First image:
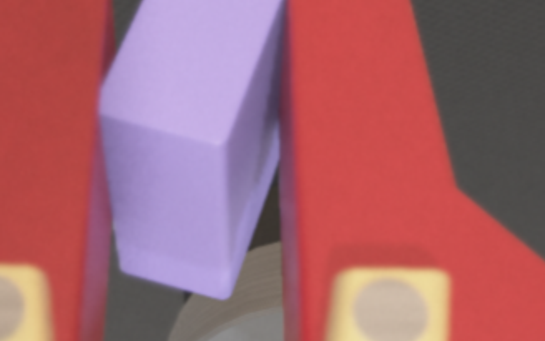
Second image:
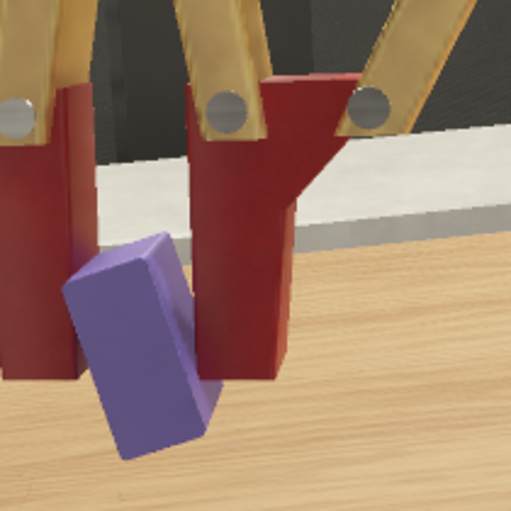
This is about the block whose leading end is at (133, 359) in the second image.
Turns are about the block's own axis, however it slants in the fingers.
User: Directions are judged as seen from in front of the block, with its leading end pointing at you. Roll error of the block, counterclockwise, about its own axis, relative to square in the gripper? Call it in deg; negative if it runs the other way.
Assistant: 17
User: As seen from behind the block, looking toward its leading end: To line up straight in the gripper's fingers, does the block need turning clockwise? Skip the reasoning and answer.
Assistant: no
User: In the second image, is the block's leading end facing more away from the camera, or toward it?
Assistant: toward
